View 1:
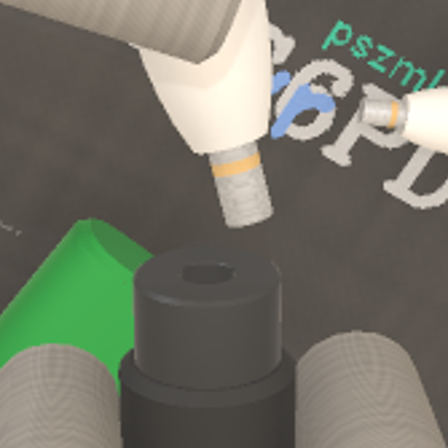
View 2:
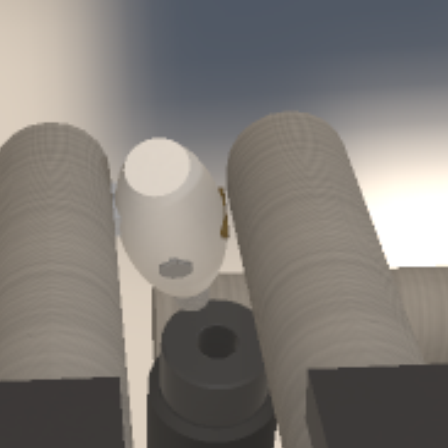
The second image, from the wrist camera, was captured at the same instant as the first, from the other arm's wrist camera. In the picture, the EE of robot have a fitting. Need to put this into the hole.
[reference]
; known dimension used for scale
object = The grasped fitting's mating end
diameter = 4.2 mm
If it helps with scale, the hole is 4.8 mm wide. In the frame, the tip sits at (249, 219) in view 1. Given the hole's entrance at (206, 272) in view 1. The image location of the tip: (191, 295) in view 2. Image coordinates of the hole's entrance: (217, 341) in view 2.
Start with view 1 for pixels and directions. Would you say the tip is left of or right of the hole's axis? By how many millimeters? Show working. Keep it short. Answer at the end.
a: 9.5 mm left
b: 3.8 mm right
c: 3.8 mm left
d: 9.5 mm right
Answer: Tip at (249, 219), hole at (206, 272)
Gap along the axis ≈ 3.8 mm
Pushed straight in, it lands at (249, 259)
Its miss has a component of 42.4 px right
Scale that way ≈ 11.29 px/mm
Offset = 42.4 / 11.29 = 3.8 mm
Answer: b

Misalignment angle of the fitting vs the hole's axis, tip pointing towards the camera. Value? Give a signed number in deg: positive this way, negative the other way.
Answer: 8

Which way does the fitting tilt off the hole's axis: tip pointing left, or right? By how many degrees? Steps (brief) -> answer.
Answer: Tip at (249, 219)
10 mm back along its center line: (222, 108)
If it were straight, that would be at (250, 108)
The difference has a component of 28.9 px left
At about 11.68 px/mm, that's 28.9 / 11.68 = 2.5 mm
Its rear end leans asin(2.5 / 10) = 14° that way, so its tip points right
Answer: Right, 14 degrees

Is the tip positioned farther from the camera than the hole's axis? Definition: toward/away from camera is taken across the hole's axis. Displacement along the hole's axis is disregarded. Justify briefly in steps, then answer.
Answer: View 1: tip at (249, 219), hole at (206, 272)
View 2: tip at (191, 295), hole at (217, 341)
Let g be the gap along the axis, d the offset away from view 1's camera, and s the offset to the right in view 1
s ≈ 3.8 mm
In view 1 it looks 4.7 mm out along the axis: 0.92 g + 0.39 d - 0.01 s = 4.7
In view 2 it looks -3.3 mm across the axis (right is positive): -1.0 d - 0.06 s = -3.3
Solving: g = 3.8 mm, d = 3.1 mm
Answer: Yes
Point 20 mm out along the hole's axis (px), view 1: (206, 47)
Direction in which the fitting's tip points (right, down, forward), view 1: [0.27, 0.90, 0.35]
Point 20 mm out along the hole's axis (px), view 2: (224, 231)
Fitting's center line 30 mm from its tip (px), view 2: (159, 176)
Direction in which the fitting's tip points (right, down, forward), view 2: [0.21, 0.42, 0.88]
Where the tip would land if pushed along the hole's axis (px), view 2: (191, 315)
